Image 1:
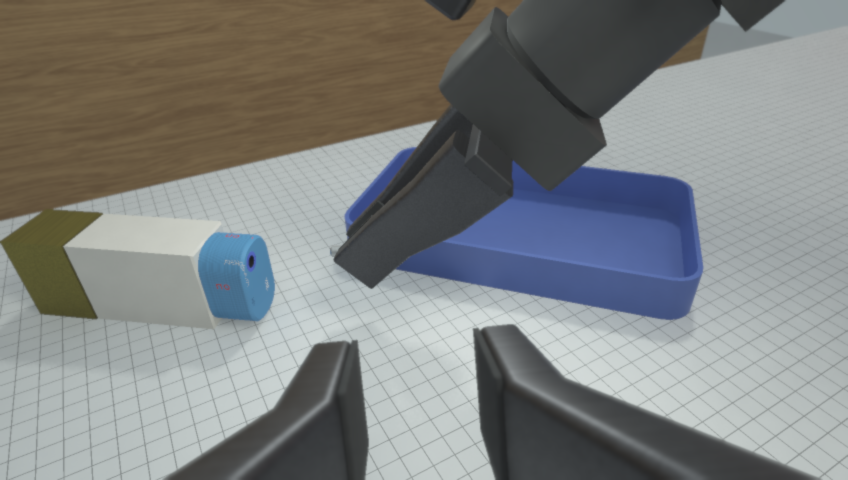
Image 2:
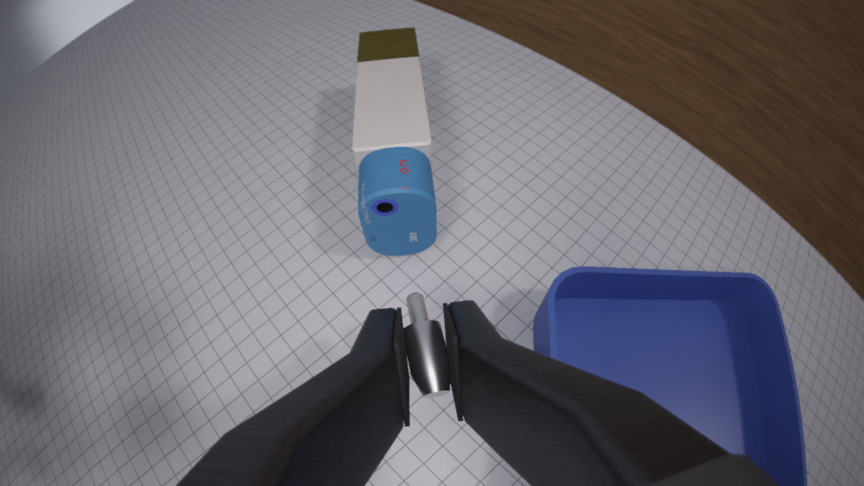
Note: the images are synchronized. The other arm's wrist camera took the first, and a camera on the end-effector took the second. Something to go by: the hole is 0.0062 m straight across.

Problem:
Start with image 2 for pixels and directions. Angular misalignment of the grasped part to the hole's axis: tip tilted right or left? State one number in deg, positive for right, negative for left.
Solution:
-6.7

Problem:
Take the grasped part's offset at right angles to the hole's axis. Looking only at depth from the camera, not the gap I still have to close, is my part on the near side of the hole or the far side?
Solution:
It's on the near side.

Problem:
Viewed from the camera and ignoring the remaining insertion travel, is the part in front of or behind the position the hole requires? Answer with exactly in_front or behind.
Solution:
in_front

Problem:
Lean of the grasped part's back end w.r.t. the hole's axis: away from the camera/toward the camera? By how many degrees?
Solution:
toward, 0.6°
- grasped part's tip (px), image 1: (330, 251)
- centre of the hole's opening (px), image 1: (251, 261)
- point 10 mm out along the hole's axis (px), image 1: (271, 263)
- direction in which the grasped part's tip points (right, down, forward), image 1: [-1.00, 0.00, 0.04]
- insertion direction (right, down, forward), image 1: [-0.99, -0.07, 0.13]
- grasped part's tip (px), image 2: (414, 295)
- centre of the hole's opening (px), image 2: (384, 207)
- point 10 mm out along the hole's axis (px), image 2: (385, 230)
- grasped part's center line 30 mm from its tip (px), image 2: (435, 389)
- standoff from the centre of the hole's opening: 38 mm
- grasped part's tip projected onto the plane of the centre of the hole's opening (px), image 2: (406, 199)
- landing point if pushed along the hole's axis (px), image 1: (256, 246)
